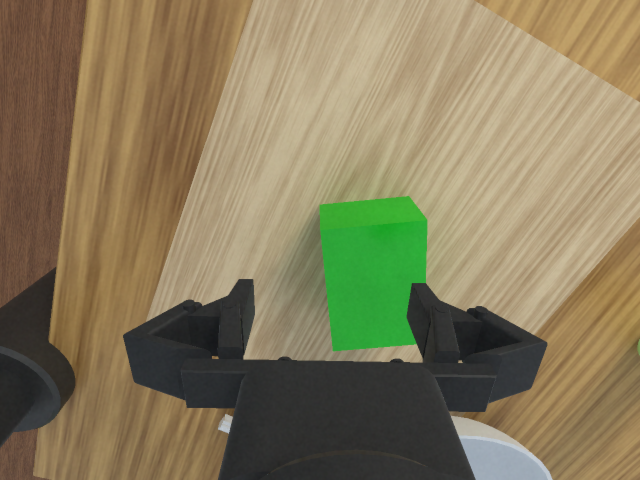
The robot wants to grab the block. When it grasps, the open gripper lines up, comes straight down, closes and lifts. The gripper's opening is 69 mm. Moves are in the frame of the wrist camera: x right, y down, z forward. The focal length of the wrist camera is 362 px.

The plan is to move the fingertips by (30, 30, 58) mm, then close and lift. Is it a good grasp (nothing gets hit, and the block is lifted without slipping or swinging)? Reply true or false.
false
